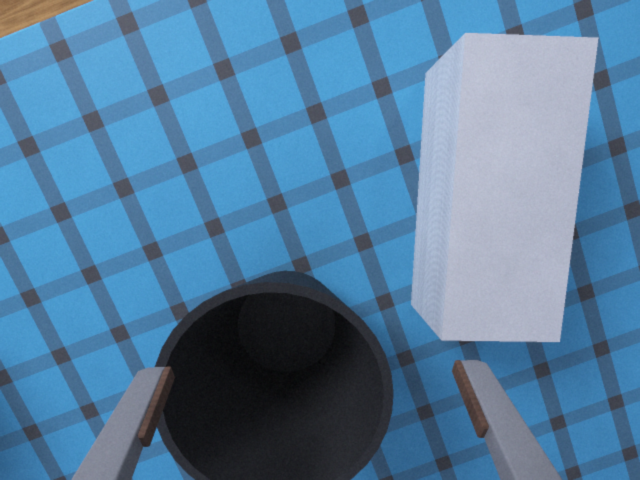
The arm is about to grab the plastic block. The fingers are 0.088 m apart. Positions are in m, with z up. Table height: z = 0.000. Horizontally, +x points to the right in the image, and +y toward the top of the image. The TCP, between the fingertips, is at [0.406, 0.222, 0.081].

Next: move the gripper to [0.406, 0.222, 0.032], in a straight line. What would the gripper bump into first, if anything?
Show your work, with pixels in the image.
Path of the gripper's tip: [314, 368] to [313, 313]
Height above the table: 0.081 m to 0.032 m
After 0.010 m, a finger hits the cup at [168, 361].
Answer: The cup

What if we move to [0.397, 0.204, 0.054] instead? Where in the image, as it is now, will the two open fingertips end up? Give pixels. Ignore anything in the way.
[177, 380] and [399, 375]

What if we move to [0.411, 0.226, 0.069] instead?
[199, 342] and [452, 337]

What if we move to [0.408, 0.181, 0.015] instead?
[231, 382] and [402, 378]

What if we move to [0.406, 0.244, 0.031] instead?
[213, 267] and [411, 264]

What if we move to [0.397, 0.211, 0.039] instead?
[188, 348] and [391, 344]

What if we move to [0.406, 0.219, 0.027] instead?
[218, 319] and [407, 315]

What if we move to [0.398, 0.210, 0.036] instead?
[194, 345] and [393, 341]
